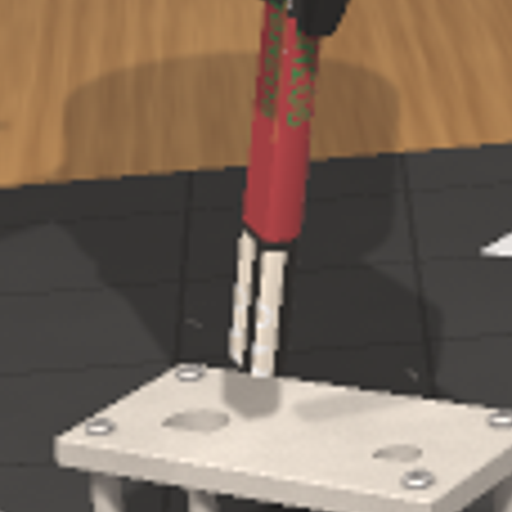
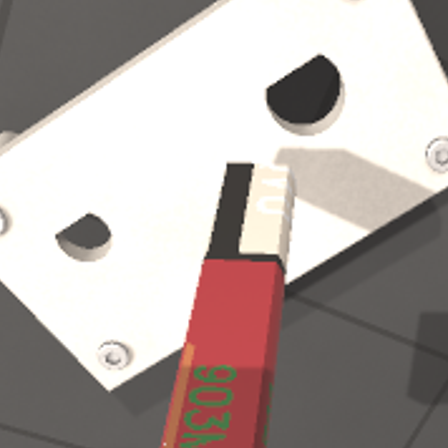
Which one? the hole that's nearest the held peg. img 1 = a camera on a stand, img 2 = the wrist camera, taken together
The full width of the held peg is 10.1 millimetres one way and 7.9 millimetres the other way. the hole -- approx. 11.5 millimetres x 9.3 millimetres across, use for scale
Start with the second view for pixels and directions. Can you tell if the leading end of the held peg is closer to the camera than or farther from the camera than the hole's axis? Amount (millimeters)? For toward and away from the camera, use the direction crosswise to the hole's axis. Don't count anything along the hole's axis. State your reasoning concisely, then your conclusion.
The second view: tip at (259, 183), hole at (305, 94)
The first view: tip at (256, 363), hole at (196, 422)
Let g be the gap along the axis, d the offset away from the second view's camera, and s the offset to the right in the second view
s ≈ -9.8 mm
In the second view it looks 8.0 mm out along the axis: 0.3 g + 0.95 d + 0.11 s = 8.0
In the first view it looks 8.8 mm out along the axis: 0.93 g + 0.22 d + 0.28 s = 8.8
Solving: g = 11.0 mm, d = 6.1 mm
Final answer: Farther, 6.1 mm

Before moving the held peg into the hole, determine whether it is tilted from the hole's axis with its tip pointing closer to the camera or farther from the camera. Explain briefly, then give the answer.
Tip at (259, 183)
50 mm back along its center line: (219, 422)
If it were straight, that would be at (300, 376)
The difference has a component of 28.0 px farther from the camera
At about 8.57 px/mm, that's 28.0 / 8.57 = 3.3 mm
Its back end leans asin(3.3 / 50) = 4° that way, so its tip points closer to the camera
Final answer: Closer

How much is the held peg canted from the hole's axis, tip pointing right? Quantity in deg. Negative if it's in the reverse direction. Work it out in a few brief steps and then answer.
Tip at (259, 183)
50 mm back along its center line: (219, 422)
If it were straight, that would be at (300, 376)
The difference has a component of 94.6 px left
At about 10.05 px/mm, that's 94.6 / 10.05 = 9.4 mm
Its back end leans asin(9.4 / 50) = 11° that way, so its tip points right
Final answer: 11

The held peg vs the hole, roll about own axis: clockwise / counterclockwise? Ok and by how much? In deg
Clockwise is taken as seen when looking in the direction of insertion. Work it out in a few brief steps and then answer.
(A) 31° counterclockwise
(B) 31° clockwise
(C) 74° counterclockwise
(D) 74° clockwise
Across its tip, its midline runs from (222, 181) to (295, 185)
Matched to the hole, that would run from (229, 199) to (290, 167)
So it's rolled about 31° clockwise
Final answer: B
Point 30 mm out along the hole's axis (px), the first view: (179, 253)
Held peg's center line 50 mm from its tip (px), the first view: (284, 81)
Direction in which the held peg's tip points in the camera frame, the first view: [-0.05, 0.88, 0.47]
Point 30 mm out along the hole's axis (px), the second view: (335, 172)
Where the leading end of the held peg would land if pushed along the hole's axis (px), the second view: (253, 155)
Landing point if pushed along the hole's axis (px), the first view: (261, 424)
